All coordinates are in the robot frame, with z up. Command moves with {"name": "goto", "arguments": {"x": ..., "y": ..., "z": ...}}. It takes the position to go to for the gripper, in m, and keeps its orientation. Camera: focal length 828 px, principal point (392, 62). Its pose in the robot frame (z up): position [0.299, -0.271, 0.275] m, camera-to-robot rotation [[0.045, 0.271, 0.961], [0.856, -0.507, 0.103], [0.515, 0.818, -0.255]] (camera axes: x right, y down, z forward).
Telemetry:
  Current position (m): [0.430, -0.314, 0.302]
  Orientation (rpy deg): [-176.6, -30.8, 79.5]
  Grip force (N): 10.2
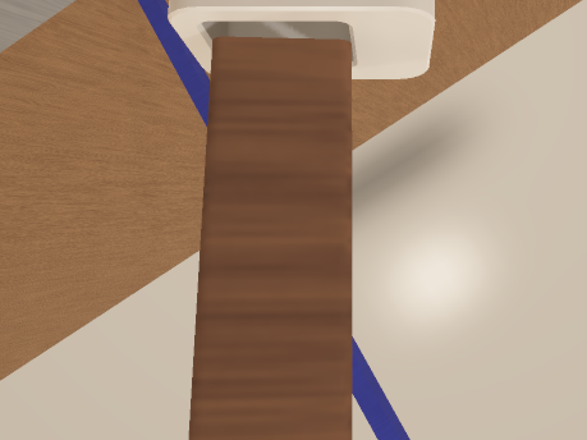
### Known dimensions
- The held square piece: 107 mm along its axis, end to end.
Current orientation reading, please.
[-176.6, -30.8, 79.5]
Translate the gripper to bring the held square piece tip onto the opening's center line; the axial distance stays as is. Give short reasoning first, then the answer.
Now at [0.430, -0.314, 0.302]
Move by [-0.002, 0.000, 0.000]
x: 0.430 - 0.002 = 0.428
y: -0.314 + 0.000 = -0.314
z: 0.302 + 0.000 = 0.302
Final answer: {"name": "goto", "arguments": {"x": 0.428, "y": -0.314, "z": 0.302}}
